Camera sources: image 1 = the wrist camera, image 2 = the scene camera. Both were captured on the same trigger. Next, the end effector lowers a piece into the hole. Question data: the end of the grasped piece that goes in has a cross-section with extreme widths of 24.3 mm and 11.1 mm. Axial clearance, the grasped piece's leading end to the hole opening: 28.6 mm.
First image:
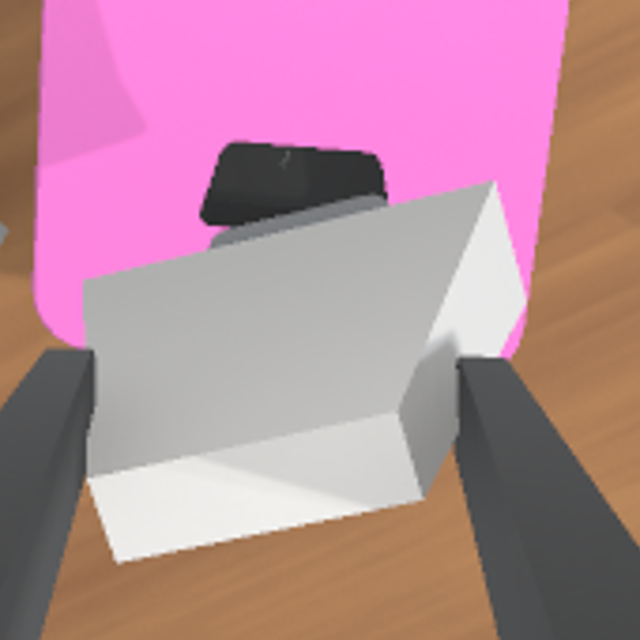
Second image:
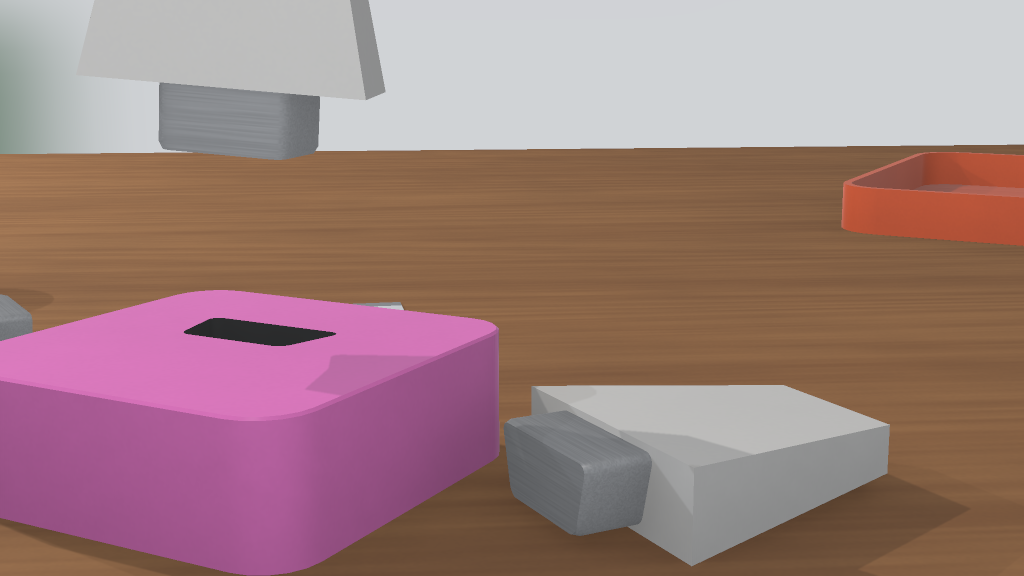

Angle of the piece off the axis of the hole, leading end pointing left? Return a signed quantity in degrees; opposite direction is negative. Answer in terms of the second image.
4

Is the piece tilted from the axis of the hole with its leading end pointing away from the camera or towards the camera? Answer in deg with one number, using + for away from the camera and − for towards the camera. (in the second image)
3

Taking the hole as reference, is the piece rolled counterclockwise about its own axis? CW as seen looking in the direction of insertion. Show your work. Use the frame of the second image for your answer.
Across its leading end, its midline runs from [160, 143] to [304, 156]
Matched to the hole, that would run from [175, 140] to [292, 160]
So it's rolled about 21° counterclockwise
=> Yes
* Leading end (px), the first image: [309, 257]
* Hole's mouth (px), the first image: [298, 190]
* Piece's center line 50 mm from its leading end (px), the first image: [255, 480]
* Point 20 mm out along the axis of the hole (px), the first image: [297, 244]
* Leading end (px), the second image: [232, 150]
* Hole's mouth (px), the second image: [253, 332]
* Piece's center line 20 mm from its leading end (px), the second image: [235, 16]
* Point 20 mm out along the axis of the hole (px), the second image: [248, 205]
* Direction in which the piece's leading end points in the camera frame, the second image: [-0.07, 0.97, 0.24]
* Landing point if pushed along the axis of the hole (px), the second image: [240, 333]
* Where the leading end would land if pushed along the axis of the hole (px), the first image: [309, 177]

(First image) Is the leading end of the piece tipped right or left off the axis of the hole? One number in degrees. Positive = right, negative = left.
5

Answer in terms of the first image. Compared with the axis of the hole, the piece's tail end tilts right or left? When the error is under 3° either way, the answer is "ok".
Left

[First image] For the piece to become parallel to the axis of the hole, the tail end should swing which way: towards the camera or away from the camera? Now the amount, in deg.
Away, 1°

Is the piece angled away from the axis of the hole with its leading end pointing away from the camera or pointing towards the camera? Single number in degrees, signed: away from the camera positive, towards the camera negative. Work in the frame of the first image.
1

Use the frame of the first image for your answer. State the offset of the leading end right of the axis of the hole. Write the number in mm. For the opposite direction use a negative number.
1.3

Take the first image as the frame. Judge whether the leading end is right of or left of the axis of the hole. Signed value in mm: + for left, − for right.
-1.3
